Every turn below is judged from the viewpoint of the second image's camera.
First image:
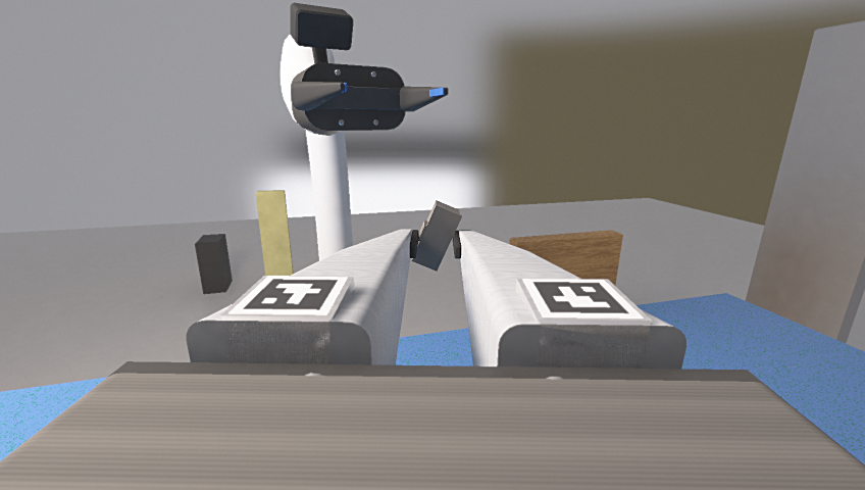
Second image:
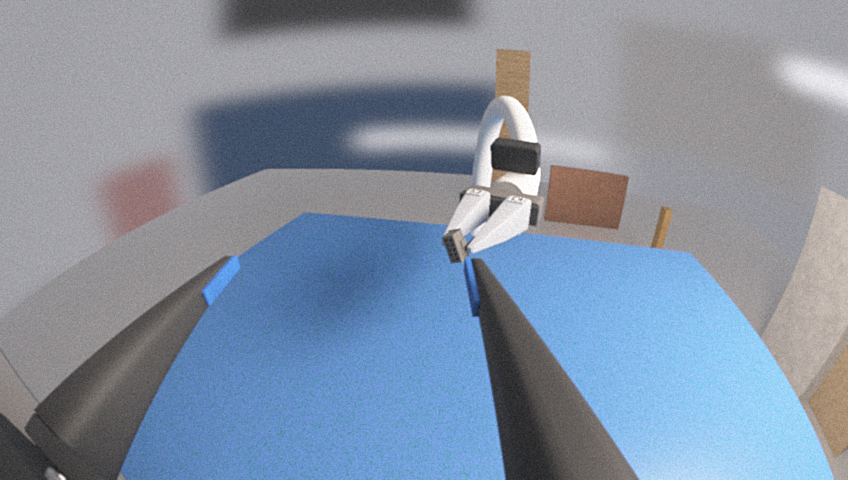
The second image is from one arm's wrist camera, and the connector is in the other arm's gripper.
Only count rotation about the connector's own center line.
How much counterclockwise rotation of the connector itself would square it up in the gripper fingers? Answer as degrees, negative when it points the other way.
-22.8

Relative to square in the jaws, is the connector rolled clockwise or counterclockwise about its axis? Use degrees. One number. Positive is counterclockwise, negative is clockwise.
22.8
